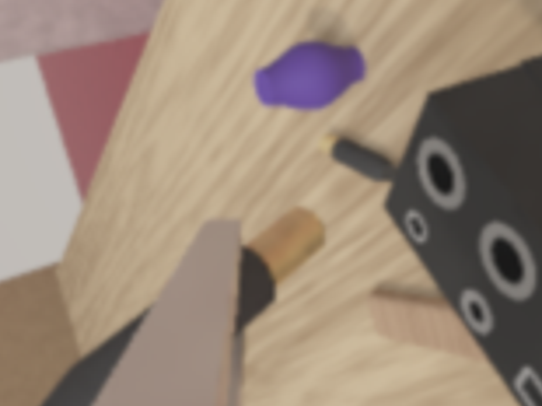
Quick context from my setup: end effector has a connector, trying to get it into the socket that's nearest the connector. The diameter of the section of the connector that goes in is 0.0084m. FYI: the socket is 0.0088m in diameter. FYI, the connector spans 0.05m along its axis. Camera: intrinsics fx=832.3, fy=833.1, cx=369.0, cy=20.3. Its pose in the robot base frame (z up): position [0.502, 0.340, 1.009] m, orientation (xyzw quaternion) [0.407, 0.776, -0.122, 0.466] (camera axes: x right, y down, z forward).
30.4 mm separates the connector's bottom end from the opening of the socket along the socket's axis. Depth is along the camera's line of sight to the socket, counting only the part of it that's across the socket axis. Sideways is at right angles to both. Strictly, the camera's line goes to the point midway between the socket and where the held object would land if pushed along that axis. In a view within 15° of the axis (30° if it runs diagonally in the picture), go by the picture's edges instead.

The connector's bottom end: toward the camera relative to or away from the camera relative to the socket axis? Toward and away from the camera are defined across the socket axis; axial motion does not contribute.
Toward
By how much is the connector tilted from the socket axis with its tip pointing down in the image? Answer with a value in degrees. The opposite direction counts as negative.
-16
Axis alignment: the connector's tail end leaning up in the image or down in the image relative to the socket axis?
Down
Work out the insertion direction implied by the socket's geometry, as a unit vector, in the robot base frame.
[0.00, 0.00, -1.00]
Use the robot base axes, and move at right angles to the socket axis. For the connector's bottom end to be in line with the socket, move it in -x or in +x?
+x
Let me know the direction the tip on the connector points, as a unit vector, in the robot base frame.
[-0.06, -0.29, -0.96]
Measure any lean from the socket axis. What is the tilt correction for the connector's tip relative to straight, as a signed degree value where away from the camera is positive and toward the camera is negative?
-5°
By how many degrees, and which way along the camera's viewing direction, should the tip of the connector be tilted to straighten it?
5° toward the camera
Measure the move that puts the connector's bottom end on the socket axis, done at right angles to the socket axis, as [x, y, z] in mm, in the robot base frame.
[3.1, -2.1, 0.0]
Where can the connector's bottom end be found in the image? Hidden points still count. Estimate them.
(312,223)
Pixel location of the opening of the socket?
(440,173)
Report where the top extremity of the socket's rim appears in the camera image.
(432,151)
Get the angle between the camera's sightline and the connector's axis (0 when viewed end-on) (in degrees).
61°
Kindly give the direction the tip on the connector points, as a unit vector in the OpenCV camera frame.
[0.65, -0.41, 0.64]
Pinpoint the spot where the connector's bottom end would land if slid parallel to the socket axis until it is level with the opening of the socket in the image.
(451,171)
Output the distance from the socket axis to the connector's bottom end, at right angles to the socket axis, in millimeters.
4 mm
